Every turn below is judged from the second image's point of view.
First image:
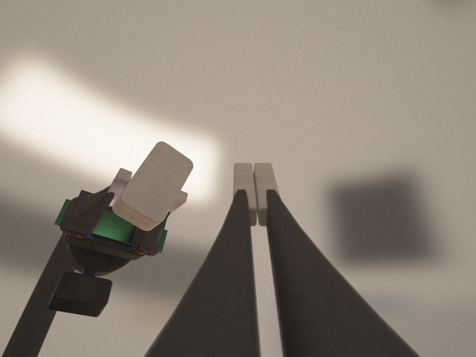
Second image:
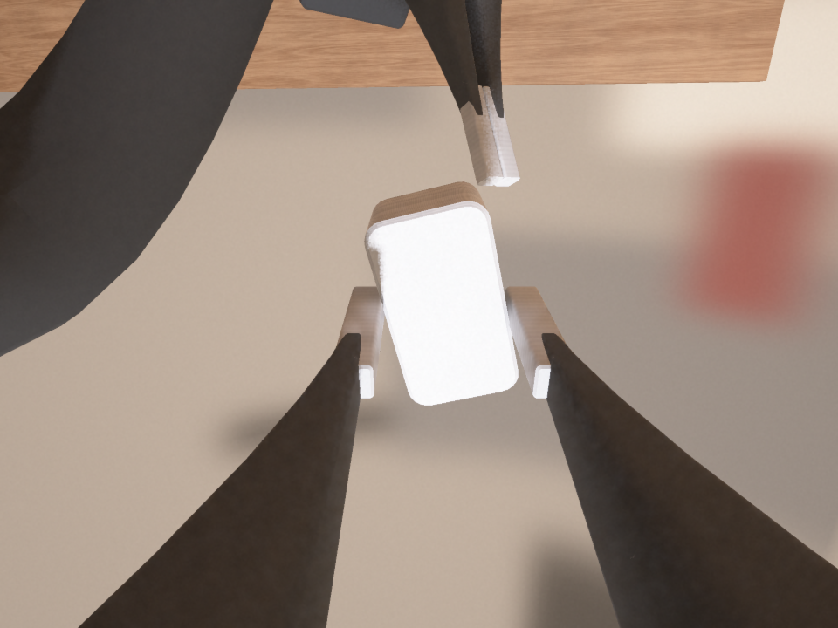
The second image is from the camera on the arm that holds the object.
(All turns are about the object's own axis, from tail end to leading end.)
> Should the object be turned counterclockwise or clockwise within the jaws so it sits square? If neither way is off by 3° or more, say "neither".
Clockwise
